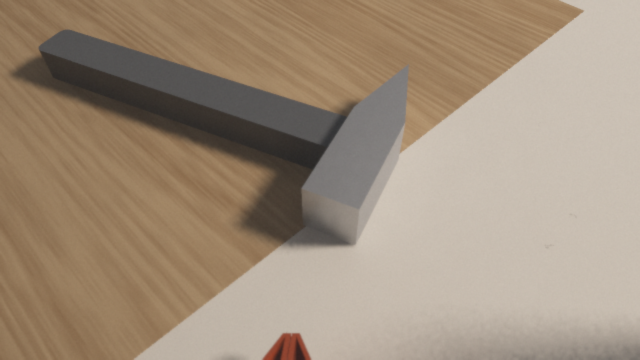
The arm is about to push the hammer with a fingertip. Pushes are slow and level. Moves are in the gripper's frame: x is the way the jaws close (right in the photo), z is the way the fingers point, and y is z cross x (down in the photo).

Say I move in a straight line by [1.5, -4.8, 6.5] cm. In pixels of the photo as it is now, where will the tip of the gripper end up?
[338, 164]

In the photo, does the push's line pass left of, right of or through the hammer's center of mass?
Through it

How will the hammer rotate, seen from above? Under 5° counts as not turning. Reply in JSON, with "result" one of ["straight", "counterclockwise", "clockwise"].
{"result": "straight"}

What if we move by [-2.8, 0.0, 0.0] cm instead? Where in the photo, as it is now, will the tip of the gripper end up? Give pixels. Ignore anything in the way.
[204, 346]
